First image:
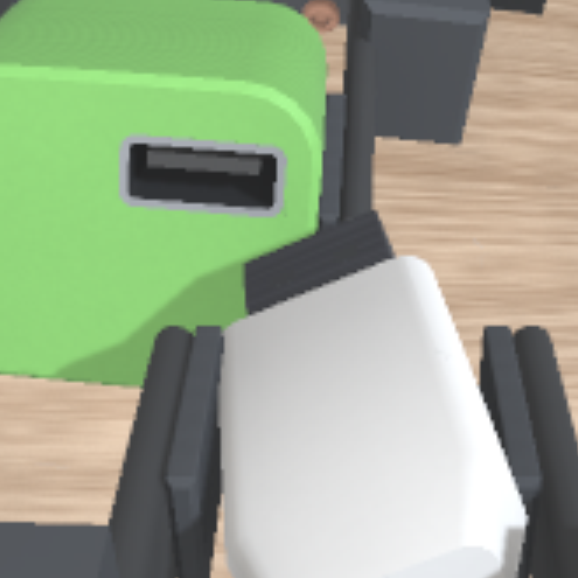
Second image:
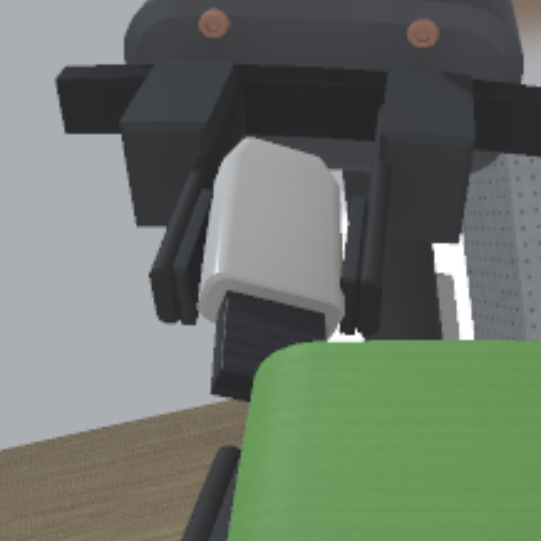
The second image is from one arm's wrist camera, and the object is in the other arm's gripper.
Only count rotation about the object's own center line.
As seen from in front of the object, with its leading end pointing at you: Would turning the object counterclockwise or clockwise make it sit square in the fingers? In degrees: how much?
21 degrees counterclockwise
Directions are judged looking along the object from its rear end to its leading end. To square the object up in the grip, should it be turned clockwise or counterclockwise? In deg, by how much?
21 degrees clockwise
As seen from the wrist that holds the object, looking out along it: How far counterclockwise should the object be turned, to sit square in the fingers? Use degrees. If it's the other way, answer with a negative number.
-21
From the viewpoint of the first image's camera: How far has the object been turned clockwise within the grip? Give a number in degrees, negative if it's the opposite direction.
-21
